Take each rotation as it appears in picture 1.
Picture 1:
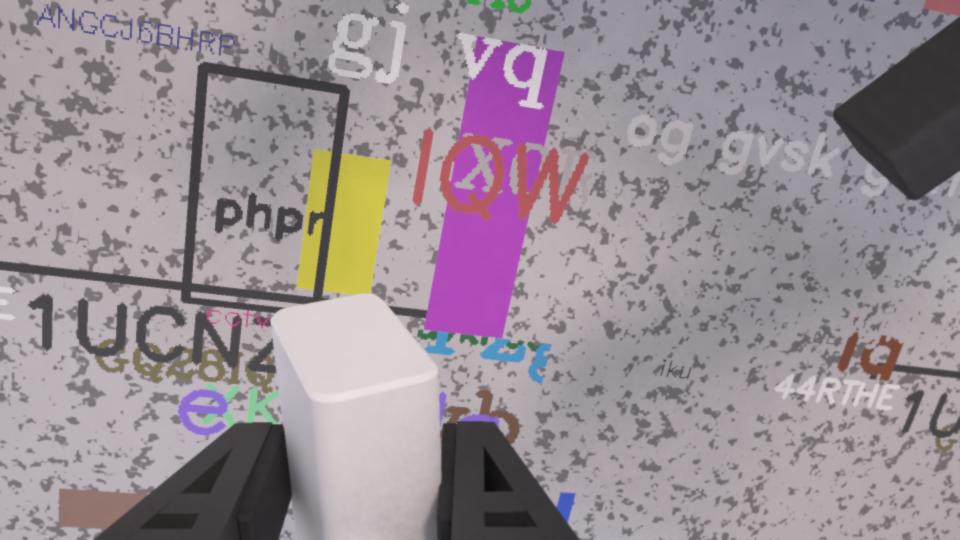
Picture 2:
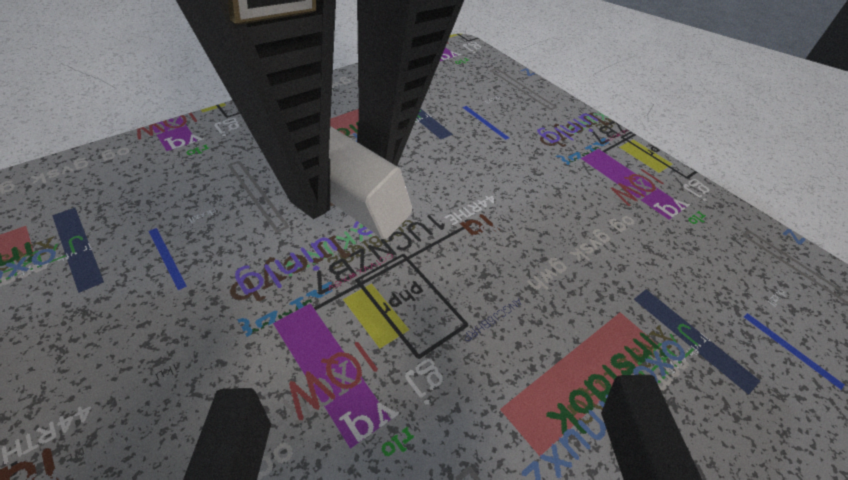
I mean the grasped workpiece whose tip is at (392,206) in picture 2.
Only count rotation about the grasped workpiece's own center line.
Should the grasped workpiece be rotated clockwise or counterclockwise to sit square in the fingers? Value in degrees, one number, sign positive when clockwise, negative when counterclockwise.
24
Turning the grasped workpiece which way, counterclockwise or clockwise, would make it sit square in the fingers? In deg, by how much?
Clockwise, 24°
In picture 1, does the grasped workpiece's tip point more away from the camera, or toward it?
Toward
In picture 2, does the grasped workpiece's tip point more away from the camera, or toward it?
Toward
